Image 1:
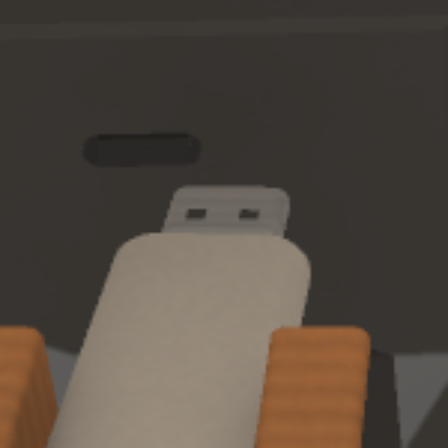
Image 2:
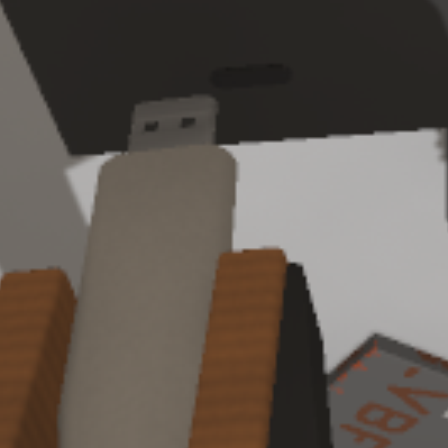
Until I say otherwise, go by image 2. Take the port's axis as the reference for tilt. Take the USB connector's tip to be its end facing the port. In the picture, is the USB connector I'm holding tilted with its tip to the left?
Yes

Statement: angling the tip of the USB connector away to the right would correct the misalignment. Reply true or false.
true

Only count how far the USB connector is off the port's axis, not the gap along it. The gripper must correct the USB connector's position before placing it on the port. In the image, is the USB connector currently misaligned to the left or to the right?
To the left

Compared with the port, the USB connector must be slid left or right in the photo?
Right

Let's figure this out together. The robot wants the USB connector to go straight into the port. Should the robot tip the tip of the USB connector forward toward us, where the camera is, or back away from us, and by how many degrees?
Back away from us, 3 degrees.

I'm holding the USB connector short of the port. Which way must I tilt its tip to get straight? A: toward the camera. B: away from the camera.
B
